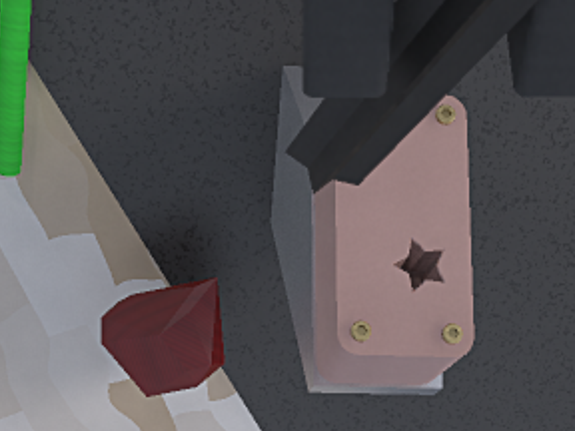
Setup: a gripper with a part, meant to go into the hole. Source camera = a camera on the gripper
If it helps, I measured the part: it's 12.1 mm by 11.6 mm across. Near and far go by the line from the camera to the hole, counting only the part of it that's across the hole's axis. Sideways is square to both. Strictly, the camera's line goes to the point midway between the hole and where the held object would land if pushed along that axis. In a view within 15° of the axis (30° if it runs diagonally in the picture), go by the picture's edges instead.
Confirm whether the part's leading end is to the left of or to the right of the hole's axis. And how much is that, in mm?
25.2 mm left
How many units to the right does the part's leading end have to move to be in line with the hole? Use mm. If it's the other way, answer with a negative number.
25.2
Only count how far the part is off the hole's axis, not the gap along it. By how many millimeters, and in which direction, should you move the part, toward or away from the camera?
31.8 mm away from the camera
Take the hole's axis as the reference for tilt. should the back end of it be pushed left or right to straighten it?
left
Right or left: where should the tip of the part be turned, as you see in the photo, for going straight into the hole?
right
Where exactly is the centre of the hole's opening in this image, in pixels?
(421, 265)
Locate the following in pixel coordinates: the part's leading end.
(325, 157)
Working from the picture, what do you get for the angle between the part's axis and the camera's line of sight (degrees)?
30.8
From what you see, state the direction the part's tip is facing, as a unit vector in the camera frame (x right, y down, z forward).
[-0.30, 0.14, 0.94]
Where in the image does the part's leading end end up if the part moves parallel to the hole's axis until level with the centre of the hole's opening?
(263, 319)
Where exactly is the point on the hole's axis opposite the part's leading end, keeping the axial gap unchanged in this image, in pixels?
(565, 81)
